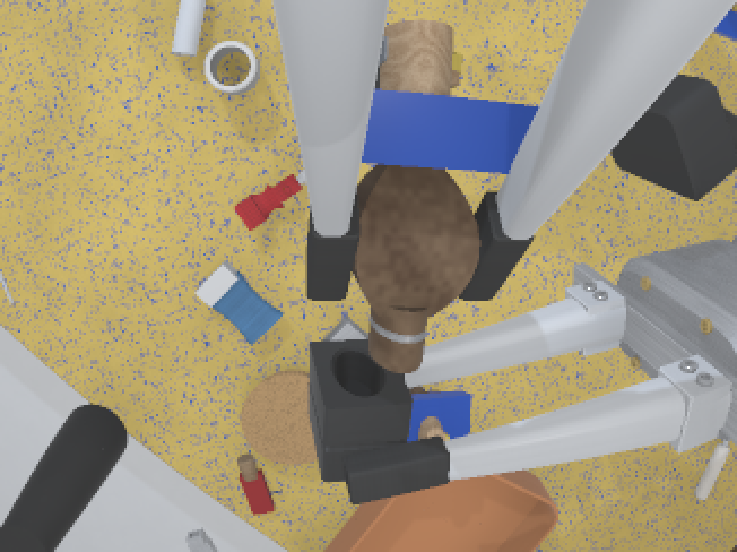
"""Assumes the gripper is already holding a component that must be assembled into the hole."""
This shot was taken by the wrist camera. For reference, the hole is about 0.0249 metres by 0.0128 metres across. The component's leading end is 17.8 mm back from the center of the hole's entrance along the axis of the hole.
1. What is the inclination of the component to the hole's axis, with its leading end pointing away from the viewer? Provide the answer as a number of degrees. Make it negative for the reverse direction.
-10
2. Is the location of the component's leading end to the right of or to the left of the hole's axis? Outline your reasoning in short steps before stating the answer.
Leading end at [394, 354], hole at [357, 370]
Gap along the axis ≈ 17.8 mm
Pushed straight in, it lands at [388, 417]
Its miss has a component of 34.1 px to the right
Scale that way ≈ 3.81 px/mm
Offset = 34.1 / 3.81 = 9.0 mm
Final answer: right
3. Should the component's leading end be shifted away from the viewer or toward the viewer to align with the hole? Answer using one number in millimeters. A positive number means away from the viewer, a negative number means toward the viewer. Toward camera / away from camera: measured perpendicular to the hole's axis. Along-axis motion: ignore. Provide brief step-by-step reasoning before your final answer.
Leading end at [394, 354], hole at [357, 370]
Gap along the axis ≈ 17.8 mm
Pushed straight in, it lands at [388, 417]
Its miss has a component of 44.6 px toward the viewer
Scale that way ≈ 2.1 px/mm
Offset = 44.6 / 2.1 = 21.2 mm
Final answer: 21.2
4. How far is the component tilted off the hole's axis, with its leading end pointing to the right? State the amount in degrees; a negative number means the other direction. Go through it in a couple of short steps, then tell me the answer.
Leading end at [394, 354]
50 mm back along its center line: [412, 134]
If it were straight, that would be at [409, 136]
The difference has a component of 4.4 px to the right
At about 4.76 px/mm, that's 4.4 / 4.76 = 0.9 mm
Its back end leans asin(0.9 / 50) = 1° that way, so its leading end points to the left
Final answer: -1
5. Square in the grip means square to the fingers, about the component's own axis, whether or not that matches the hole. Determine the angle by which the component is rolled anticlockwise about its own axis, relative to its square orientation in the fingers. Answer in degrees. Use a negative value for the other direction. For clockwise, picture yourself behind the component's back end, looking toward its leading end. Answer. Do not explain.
0
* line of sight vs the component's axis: 70°
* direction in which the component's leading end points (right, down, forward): [-0.04, 0.97, 0.23]
